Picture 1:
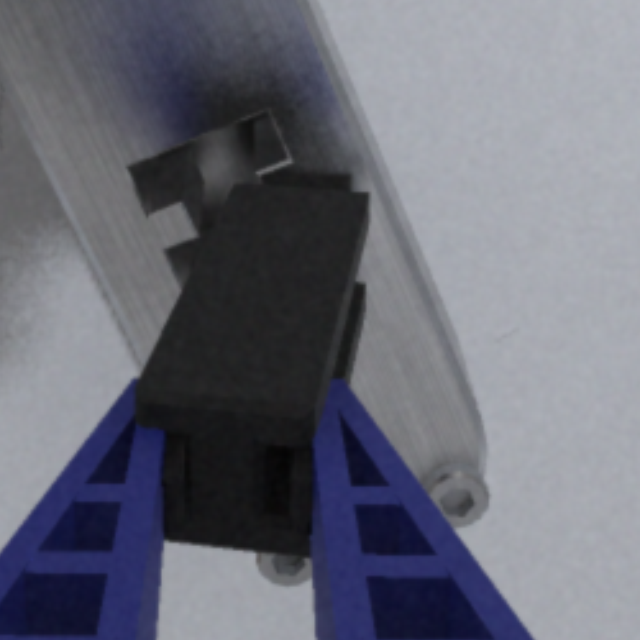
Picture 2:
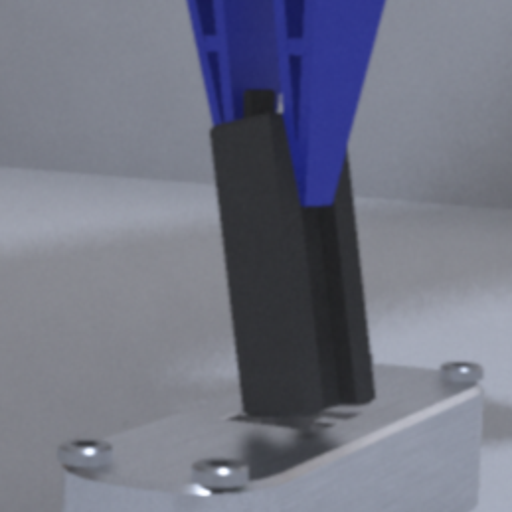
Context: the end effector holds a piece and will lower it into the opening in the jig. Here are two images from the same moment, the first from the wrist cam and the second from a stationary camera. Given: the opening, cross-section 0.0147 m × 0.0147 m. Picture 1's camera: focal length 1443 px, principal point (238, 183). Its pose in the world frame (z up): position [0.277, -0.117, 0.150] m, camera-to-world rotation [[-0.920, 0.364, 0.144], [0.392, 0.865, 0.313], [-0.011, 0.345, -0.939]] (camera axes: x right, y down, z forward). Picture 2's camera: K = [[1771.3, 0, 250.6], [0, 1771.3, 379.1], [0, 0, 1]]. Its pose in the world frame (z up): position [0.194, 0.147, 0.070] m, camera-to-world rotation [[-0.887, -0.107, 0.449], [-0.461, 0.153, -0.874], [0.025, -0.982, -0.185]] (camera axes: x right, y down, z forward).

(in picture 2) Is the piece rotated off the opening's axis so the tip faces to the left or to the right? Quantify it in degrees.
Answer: 8° right
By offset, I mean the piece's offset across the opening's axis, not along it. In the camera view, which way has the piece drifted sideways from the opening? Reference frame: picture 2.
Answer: To the right
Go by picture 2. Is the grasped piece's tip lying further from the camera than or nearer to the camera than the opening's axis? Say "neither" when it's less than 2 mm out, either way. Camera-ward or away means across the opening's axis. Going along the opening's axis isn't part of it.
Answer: nearer
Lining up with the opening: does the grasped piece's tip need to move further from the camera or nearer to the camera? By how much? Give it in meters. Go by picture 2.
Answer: 0.0075 m further
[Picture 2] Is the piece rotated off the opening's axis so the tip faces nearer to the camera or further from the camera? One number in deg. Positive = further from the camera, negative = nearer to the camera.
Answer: -6
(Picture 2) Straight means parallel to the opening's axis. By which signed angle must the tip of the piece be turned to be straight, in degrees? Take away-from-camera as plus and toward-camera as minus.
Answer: +6°
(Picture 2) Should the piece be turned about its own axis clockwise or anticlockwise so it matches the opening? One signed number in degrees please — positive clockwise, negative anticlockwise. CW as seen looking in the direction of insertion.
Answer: -24
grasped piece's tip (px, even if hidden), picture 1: (301, 246)
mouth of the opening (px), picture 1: (226, 206)
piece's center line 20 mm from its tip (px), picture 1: (267, 346)
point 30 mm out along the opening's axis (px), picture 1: (219, 345)
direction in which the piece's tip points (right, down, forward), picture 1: [0.18, -0.38, 0.91]
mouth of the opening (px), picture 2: (292, 415)
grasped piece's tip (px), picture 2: (309, 410)
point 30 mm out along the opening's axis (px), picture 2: (298, 201)
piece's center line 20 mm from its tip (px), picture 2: (292, 263)
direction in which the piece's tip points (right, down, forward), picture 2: [0.12, 0.99, 0.08]
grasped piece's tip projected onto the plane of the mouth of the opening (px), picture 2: (309, 427)
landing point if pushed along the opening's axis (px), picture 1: (300, 236)
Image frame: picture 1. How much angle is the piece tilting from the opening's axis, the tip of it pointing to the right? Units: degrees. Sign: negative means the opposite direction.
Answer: 10
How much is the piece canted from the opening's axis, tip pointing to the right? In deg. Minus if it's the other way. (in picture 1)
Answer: 10
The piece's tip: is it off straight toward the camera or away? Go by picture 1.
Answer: Toward, by 2°.
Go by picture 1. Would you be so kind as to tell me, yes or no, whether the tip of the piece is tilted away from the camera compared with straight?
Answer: No
